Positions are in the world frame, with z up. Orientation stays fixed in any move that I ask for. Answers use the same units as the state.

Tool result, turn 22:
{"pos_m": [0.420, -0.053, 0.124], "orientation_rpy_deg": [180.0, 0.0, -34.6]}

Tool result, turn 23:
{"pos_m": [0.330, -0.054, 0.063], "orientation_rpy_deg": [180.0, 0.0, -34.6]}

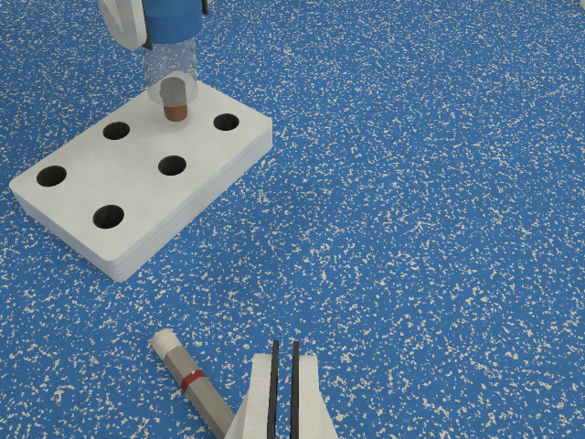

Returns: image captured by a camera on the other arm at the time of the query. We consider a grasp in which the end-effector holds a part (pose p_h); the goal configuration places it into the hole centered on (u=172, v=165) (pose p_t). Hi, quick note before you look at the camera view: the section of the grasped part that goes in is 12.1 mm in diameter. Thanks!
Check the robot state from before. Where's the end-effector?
[0.330, -0.054, 0.063]

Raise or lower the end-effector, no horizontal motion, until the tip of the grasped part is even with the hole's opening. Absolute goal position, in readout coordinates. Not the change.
[0.330, -0.054, 0.060]

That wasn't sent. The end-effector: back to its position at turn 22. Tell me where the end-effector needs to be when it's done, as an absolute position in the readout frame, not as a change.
[0.420, -0.053, 0.124]

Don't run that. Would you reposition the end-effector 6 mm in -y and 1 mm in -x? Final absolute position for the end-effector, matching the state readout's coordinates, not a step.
[0.329, -0.060, 0.063]
